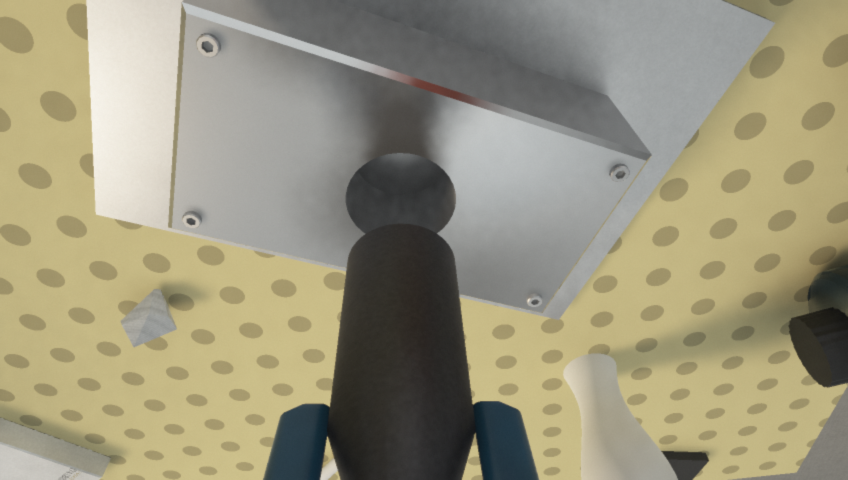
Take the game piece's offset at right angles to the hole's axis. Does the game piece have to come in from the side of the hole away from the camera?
Yes
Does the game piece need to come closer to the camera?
Yes.
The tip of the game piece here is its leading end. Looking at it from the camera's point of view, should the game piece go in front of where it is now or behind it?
front
